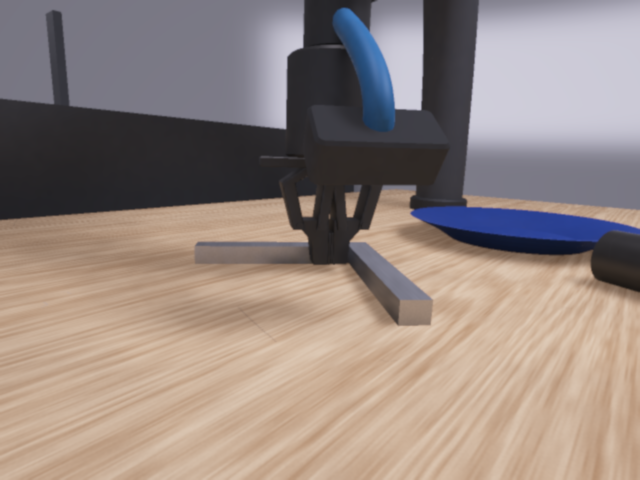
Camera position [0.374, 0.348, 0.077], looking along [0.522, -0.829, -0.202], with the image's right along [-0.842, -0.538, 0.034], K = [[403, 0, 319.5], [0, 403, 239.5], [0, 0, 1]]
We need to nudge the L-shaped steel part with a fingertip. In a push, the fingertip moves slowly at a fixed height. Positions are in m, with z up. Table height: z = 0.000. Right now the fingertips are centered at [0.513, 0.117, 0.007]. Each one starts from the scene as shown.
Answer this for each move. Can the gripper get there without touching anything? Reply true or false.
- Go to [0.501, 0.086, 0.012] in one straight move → false
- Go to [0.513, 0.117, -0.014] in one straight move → false
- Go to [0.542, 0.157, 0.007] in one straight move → true
